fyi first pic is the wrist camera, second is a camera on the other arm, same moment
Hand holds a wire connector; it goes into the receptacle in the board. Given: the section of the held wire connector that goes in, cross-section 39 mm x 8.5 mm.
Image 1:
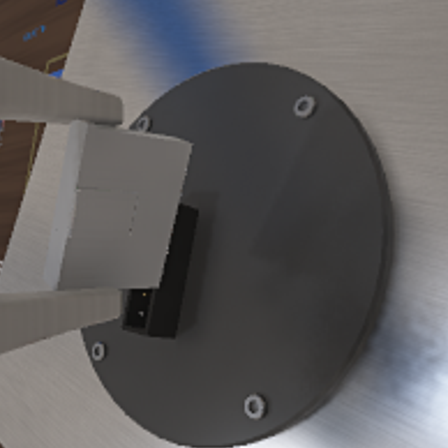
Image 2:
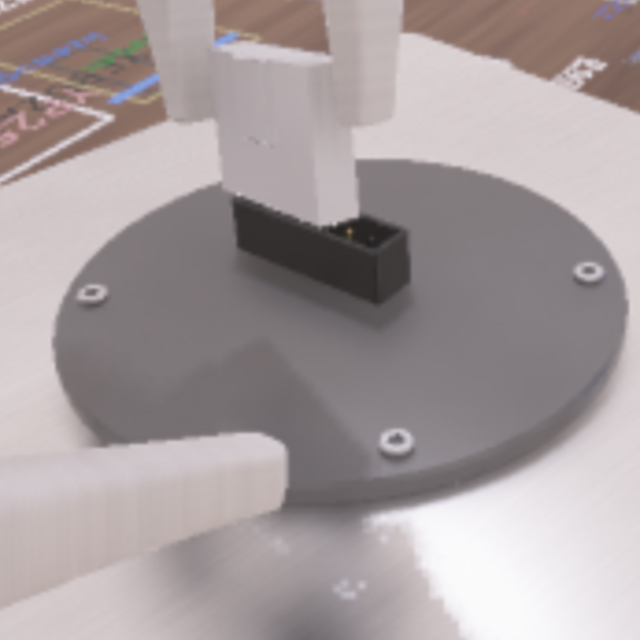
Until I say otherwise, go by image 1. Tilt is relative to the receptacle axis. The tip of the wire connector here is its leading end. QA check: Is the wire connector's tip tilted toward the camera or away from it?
The tip is tilted 9° toward the camera.

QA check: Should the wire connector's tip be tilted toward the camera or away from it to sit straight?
The tip should be tilted 9° away from the camera.

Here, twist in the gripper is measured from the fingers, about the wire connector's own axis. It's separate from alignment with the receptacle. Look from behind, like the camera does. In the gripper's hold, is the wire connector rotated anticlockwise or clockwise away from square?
It's rotated clockwise by 17 degrees.

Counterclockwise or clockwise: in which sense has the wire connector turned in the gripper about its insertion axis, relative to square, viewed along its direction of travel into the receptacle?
Clockwise

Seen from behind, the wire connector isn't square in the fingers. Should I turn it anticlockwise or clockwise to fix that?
anticlockwise

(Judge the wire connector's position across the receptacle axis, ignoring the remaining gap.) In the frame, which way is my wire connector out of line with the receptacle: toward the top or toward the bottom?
top

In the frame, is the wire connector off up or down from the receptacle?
up

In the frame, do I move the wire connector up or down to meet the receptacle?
down

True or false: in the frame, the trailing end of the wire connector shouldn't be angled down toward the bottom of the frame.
True

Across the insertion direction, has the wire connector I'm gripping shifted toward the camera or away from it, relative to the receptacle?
It has shifted toward the camera.

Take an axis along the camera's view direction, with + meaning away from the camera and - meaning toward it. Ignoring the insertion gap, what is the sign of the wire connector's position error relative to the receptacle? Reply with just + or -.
-

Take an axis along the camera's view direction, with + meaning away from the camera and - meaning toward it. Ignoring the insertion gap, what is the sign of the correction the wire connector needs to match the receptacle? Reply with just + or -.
+

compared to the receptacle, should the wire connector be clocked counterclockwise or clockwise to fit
counterclockwise
